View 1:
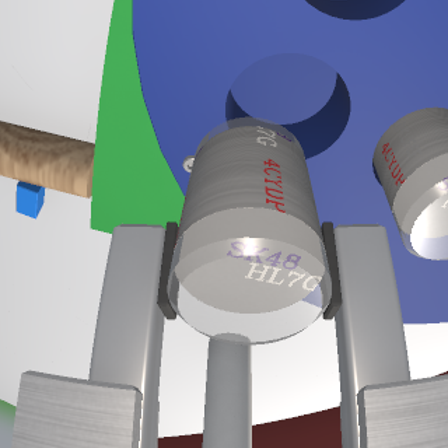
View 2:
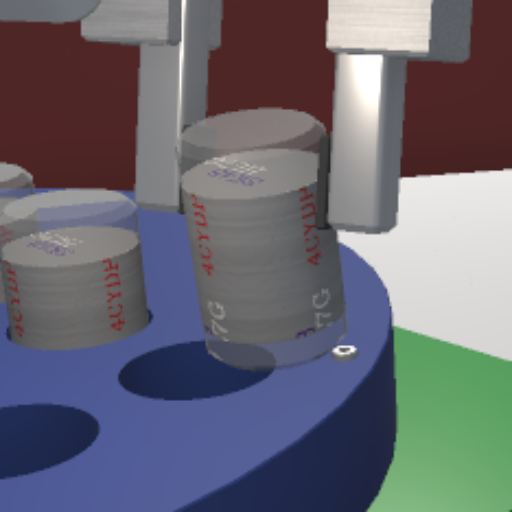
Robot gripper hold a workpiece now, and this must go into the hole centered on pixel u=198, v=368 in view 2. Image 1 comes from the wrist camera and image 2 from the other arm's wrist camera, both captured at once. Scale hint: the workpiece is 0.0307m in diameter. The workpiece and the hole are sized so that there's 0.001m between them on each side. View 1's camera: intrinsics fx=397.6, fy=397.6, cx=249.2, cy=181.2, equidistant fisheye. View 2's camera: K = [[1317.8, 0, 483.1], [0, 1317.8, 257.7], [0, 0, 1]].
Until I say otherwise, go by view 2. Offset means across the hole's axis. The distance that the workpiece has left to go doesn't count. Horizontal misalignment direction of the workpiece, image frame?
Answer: right
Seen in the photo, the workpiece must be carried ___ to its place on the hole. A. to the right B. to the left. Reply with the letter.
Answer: B
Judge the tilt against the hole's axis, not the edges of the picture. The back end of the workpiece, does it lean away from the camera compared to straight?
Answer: No
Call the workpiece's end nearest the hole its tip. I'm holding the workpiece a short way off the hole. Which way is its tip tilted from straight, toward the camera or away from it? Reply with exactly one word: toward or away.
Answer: away
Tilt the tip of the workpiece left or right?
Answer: Left
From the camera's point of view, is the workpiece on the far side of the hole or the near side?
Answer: The far side
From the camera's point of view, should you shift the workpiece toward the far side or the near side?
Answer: The near side
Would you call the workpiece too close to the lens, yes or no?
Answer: No
